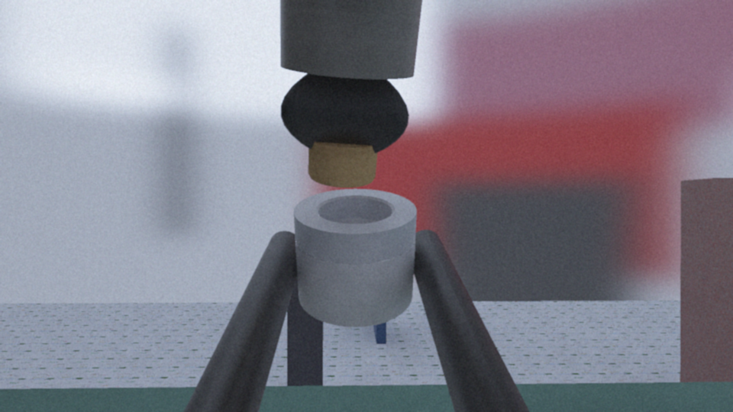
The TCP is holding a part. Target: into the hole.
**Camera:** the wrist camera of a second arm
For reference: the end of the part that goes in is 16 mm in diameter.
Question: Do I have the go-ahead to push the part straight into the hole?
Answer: No. Tilt the part's tail end 4° left and 2° away from the camera, pivoting on its tip. Shift the part 3.2 mm right. Then slide it straight in.
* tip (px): (341, 176)
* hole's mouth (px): (355, 208)
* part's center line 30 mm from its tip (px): (349, 41)
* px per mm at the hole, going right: 4.1
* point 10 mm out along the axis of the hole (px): (355, 169)

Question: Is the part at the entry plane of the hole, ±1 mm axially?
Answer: no
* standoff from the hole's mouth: 8.3 mm
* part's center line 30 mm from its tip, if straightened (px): (339, 41)
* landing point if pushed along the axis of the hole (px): (342, 209)
